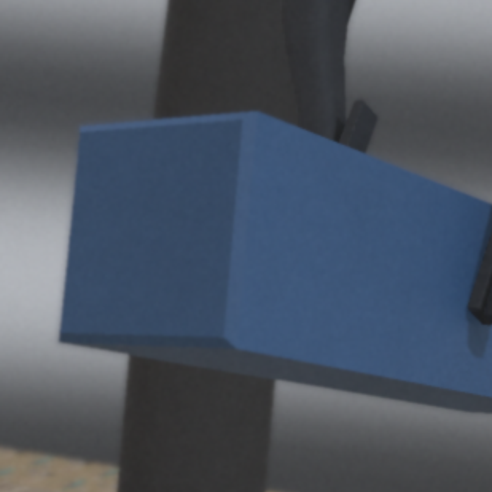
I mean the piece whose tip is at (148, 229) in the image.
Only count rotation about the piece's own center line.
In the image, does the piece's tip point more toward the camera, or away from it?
Toward
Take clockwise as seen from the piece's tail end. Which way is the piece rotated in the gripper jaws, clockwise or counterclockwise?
Clockwise
